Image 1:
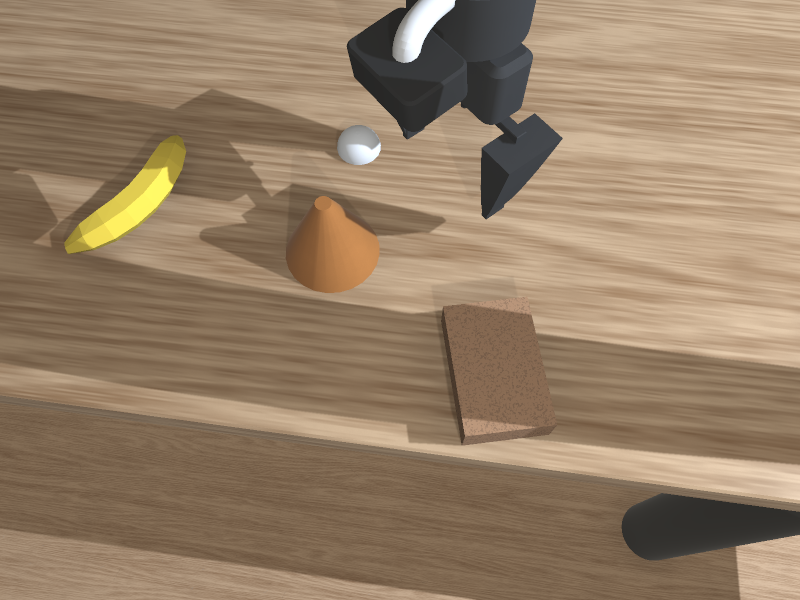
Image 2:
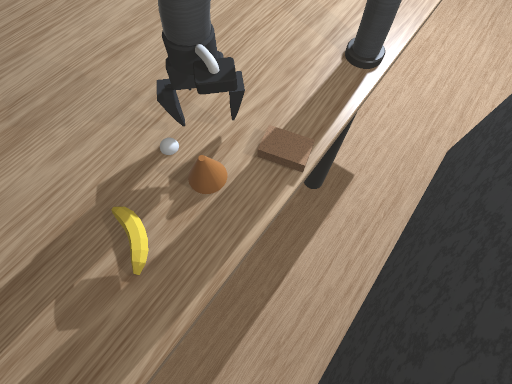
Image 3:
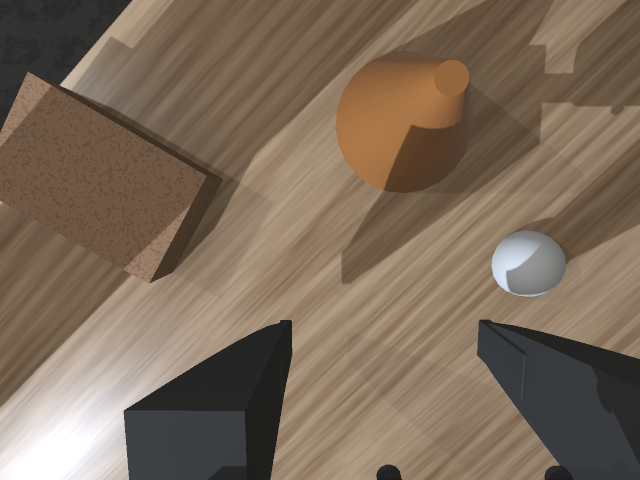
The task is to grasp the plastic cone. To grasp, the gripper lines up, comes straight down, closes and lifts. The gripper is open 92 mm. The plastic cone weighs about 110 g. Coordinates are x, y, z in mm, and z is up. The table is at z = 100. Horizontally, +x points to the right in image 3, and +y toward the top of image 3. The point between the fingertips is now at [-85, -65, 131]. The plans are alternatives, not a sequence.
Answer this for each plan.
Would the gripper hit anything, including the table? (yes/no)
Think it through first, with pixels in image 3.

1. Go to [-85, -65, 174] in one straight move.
Path of the gripper's tip: [384, 337] to [405, 385]
Height above the table: 31 mm to 74 mm
Nothing is in the way.
Answer: no

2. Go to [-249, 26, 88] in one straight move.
Path of the gripper's tip: [384, 337] to [99, 161]
Height above the table: 31 mm to -12 mm
After 66 mm, a finger hits the sponge at [164, 253].
Answer: yes
